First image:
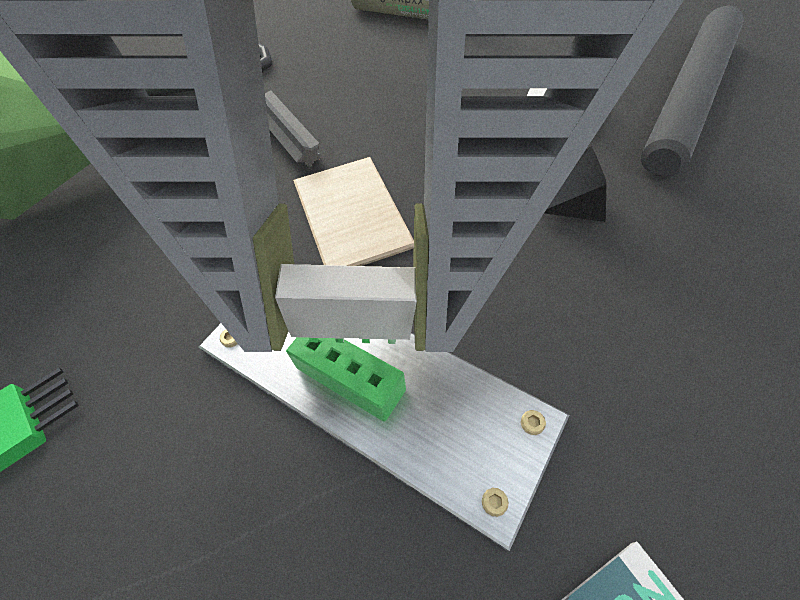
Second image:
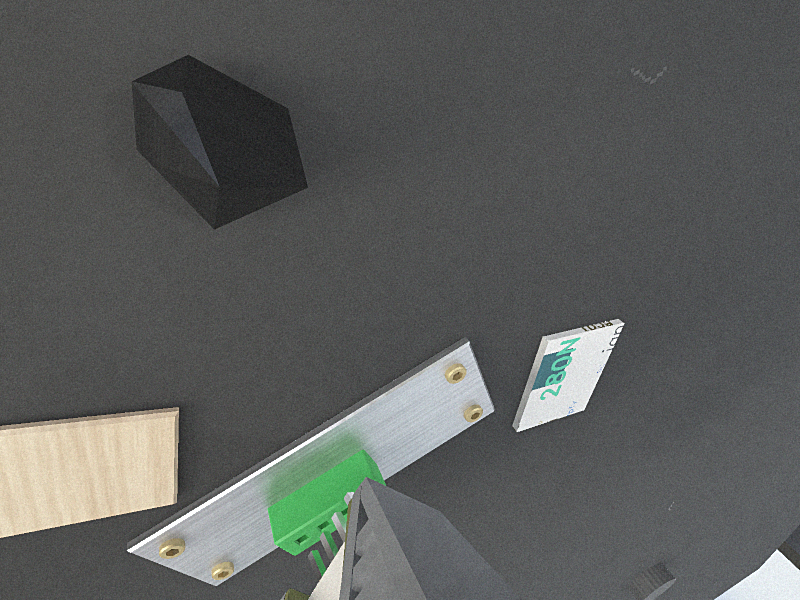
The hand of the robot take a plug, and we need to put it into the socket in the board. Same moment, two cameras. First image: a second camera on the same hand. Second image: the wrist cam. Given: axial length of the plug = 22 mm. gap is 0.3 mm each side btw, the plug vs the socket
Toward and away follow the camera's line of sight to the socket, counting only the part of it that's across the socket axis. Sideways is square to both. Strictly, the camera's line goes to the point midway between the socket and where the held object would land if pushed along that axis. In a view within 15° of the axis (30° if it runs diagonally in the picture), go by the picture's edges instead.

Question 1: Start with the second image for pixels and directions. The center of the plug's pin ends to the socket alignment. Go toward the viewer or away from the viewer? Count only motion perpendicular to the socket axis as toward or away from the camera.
away

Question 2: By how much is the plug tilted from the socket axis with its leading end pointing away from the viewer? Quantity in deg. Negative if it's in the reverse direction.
2

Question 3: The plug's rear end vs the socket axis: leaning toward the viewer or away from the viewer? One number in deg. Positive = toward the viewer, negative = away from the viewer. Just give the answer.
2

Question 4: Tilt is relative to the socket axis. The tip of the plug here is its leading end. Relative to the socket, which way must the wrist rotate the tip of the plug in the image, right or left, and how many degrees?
Right, 8 degrees

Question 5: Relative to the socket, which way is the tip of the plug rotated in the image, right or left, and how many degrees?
Left, 8 degrees

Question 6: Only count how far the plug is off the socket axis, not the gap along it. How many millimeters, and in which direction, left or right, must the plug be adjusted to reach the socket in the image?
1 mm, right

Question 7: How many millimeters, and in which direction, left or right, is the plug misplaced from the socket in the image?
1 mm, left

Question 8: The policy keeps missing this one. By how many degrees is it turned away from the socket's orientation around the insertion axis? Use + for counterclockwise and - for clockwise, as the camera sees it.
32°

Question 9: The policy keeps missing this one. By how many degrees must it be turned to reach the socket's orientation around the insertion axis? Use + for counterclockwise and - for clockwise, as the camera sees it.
-32°
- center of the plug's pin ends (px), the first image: (353, 339)
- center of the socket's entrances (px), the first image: (343, 361)
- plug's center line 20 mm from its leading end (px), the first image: (348, 288)
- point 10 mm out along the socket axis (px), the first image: (333, 337)
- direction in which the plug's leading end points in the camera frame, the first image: [-0.05, 0.48, 0.88]
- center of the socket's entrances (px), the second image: (334, 519)
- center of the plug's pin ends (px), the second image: (330, 524)
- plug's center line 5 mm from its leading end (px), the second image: (341, 546)
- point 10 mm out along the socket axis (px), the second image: (350, 567)
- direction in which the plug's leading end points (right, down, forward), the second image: [-0.51, -0.47, 0.72]
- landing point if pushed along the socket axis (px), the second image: (326, 512)
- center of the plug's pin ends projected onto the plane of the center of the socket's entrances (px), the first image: (355, 345)

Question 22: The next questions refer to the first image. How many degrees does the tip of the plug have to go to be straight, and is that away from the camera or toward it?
7°, toward the camera

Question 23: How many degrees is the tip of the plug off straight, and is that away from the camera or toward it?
7°, away from the camera
